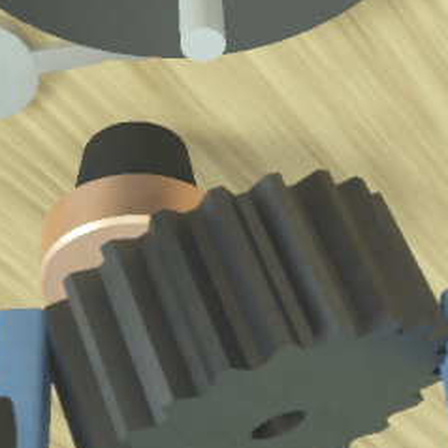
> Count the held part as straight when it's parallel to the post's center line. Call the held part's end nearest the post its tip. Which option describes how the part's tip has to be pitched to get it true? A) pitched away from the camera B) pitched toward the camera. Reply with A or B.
A
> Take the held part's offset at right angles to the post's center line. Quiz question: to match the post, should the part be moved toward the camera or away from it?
Toward it
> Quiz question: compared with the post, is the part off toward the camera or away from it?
Away from it
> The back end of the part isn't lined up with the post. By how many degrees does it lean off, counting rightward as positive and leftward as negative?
+18°
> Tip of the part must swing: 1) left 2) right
2
